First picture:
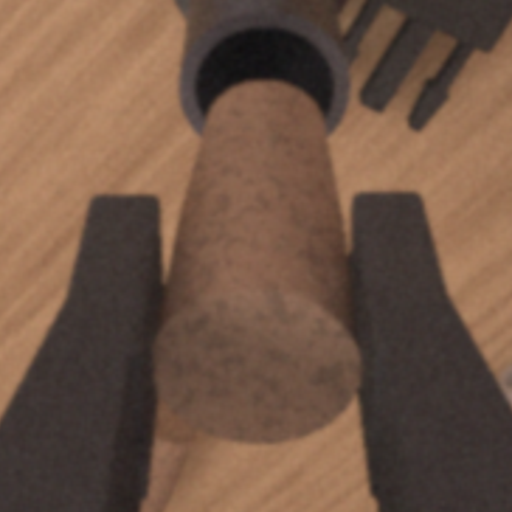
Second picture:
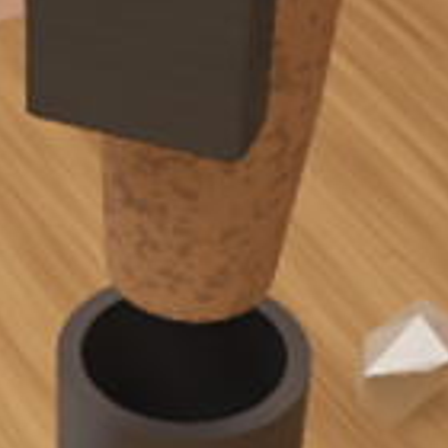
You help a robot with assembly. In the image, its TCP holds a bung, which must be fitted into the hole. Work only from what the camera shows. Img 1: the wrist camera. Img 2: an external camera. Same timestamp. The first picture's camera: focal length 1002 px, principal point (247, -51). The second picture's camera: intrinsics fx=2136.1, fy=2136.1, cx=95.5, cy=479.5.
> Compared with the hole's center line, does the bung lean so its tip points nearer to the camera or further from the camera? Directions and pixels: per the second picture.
Further
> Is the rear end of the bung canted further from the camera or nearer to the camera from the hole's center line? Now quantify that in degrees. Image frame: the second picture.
Nearer, 3°
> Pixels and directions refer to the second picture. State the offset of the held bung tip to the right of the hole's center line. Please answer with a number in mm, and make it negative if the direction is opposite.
0.1
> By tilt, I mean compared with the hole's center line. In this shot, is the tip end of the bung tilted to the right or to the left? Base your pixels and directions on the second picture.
It's tilted to the left.
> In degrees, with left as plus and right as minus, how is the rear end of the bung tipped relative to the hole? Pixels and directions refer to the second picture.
-2°
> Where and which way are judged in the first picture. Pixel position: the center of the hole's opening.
(264, 89)
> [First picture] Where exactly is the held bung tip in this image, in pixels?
(265, 132)
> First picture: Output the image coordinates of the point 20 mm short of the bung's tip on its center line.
(261, 220)
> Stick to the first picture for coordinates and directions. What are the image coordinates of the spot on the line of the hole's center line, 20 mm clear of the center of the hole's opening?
(266, 159)
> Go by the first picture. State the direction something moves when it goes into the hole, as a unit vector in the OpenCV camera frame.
[0.00, -0.37, 0.93]
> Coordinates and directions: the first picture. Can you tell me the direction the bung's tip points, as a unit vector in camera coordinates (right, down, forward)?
[0.04, -0.41, 0.91]
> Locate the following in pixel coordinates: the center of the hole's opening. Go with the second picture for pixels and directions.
(184, 352)
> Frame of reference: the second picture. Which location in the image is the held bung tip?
(190, 262)
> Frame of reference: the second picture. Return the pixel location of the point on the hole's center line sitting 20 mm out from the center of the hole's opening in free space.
(192, 204)
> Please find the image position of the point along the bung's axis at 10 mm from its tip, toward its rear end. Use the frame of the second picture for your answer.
(198, 188)
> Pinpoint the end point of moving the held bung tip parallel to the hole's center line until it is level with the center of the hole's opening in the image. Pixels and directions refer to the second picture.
(185, 353)
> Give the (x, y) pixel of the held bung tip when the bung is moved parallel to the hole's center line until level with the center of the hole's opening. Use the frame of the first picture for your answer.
(264, 90)
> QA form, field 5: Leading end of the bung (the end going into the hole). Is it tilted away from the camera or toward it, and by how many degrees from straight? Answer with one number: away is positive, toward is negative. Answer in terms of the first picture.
-3°
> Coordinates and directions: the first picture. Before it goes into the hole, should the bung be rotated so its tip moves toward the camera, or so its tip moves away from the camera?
It should be rotated so its tip moves away from the camera.
